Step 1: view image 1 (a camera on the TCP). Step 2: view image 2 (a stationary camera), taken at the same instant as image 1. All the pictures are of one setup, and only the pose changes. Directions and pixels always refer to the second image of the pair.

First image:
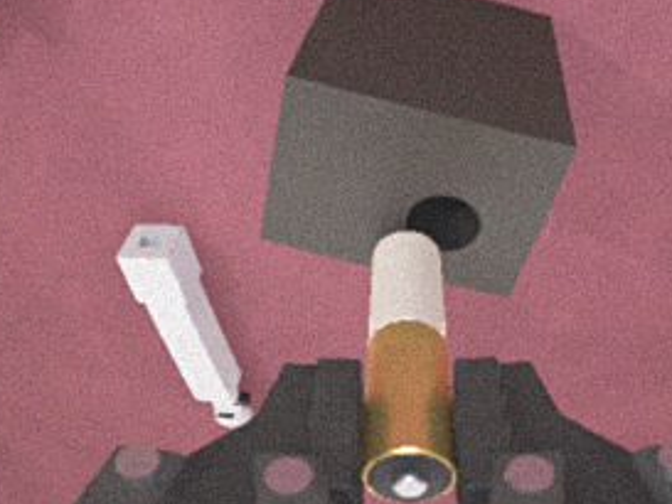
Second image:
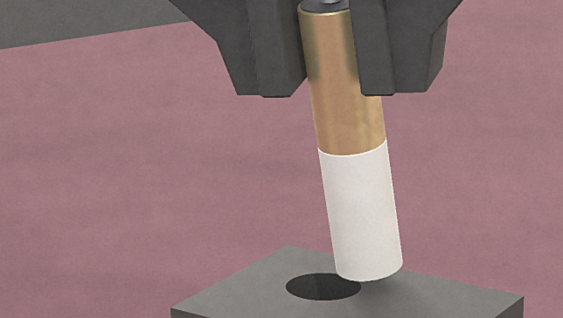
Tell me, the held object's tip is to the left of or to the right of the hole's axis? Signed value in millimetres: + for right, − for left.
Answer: 7
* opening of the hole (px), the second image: [323, 286]
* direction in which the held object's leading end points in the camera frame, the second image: [0.14, 0.92, 0.36]
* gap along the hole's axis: 2 mm

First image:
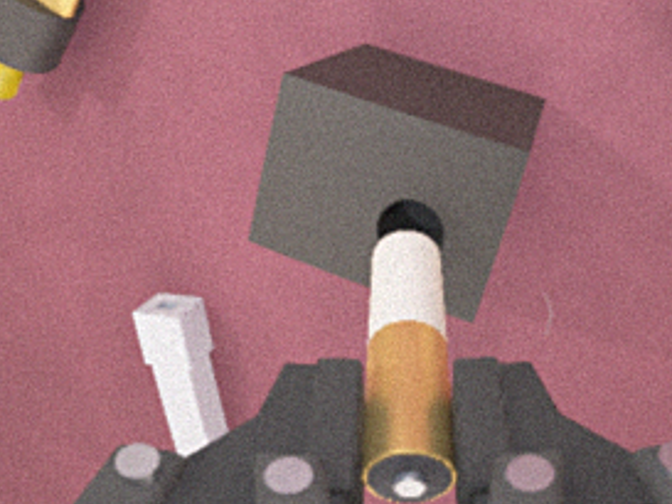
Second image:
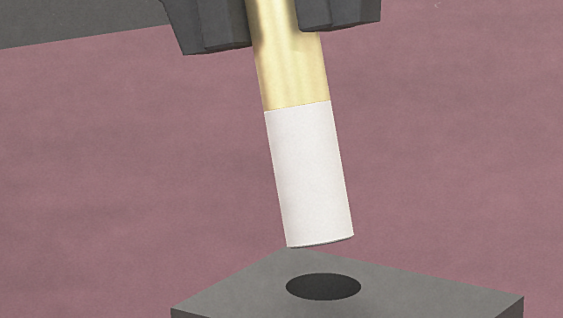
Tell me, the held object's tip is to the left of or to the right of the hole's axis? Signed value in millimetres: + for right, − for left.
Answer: 0
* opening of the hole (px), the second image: [323, 286]
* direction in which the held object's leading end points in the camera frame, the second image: [0.17, 0.99, -0.01]
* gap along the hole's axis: 6 mm

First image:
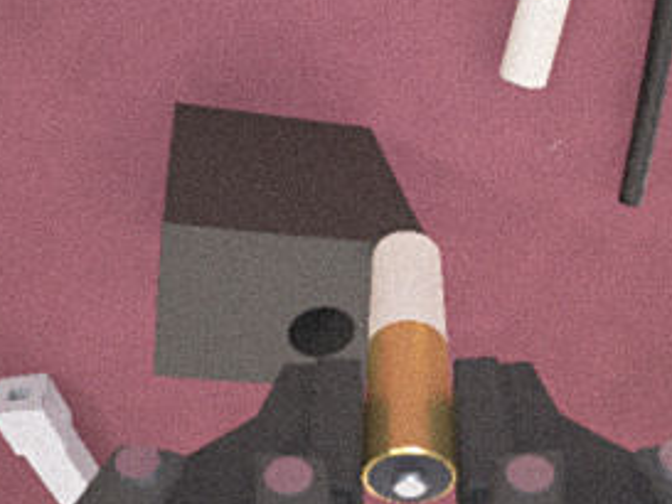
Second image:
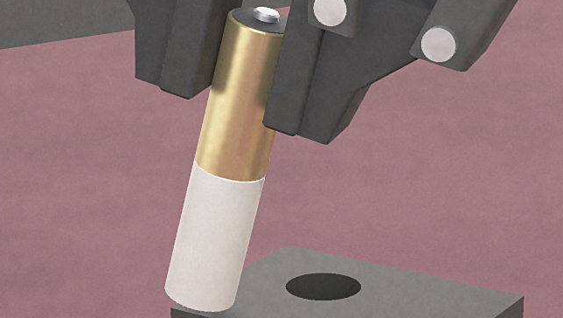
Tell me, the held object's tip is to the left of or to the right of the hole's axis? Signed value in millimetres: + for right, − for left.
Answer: -19
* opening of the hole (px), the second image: [323, 286]
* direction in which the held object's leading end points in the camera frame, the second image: [-0.23, 0.91, 0.34]
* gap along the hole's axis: 3 mm

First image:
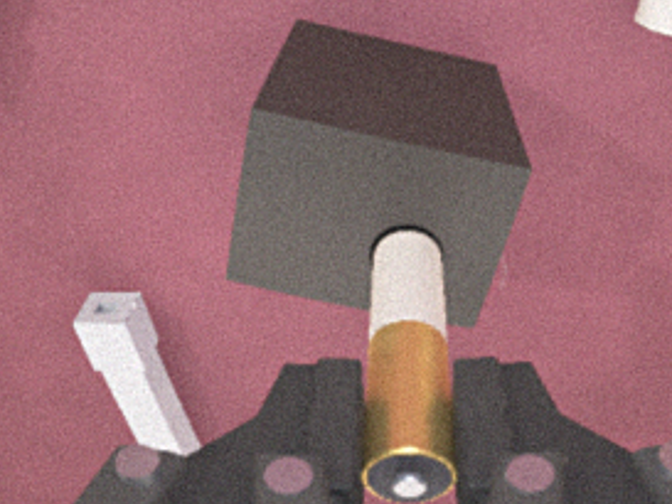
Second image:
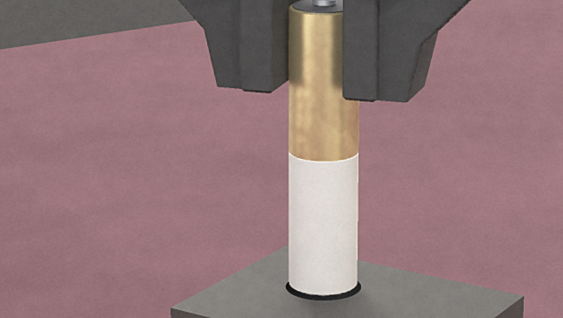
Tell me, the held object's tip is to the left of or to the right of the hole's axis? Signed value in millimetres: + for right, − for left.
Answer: 0
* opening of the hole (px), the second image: [323, 286]
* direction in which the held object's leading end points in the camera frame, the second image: [0.00, 0.96, 0.26]
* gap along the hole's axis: 0 mm

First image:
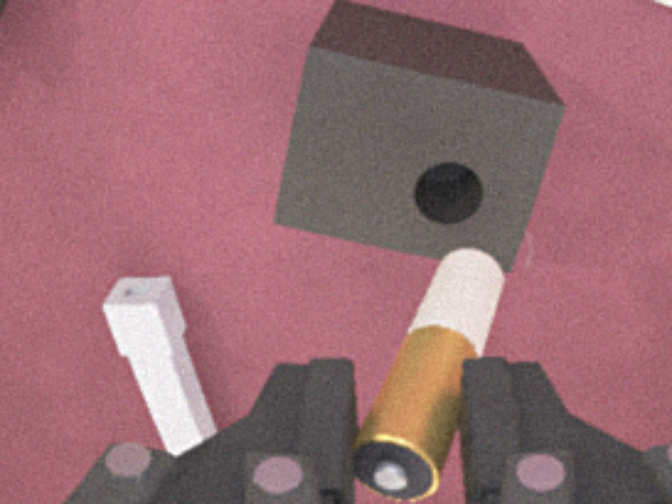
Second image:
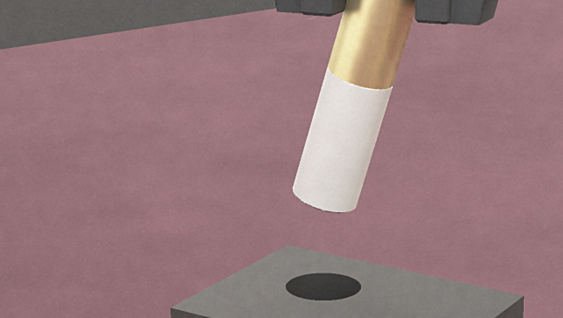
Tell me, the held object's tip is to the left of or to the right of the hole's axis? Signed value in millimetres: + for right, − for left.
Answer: 0
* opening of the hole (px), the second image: [323, 286]
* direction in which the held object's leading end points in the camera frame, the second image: [-0.26, 0.90, 0.34]
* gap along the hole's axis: 11 mm
